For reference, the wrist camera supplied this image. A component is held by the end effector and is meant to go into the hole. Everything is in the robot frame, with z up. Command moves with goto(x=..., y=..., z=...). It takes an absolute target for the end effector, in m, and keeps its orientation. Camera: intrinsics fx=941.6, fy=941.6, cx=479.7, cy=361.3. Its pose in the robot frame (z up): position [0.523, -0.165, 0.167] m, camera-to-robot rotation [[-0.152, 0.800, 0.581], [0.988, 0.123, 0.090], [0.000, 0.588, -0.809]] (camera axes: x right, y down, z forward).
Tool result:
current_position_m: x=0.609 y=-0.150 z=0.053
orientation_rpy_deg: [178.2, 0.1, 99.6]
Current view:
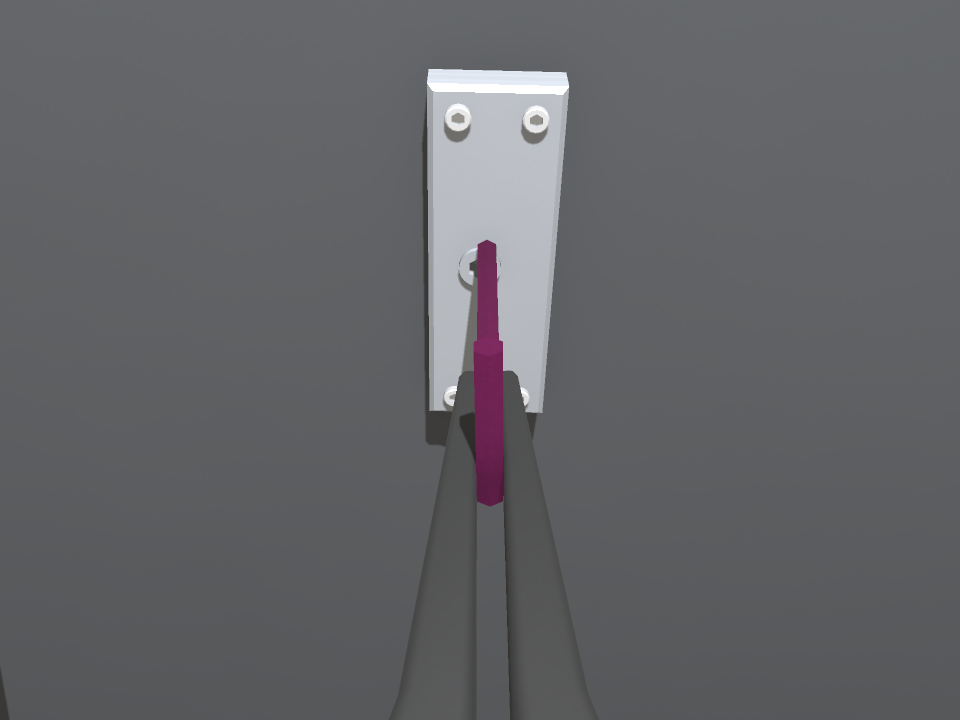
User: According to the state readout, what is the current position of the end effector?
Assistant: x=0.609 y=-0.150 z=0.053

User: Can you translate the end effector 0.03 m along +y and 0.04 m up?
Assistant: goto(x=0.609, y=-0.120, z=0.093)
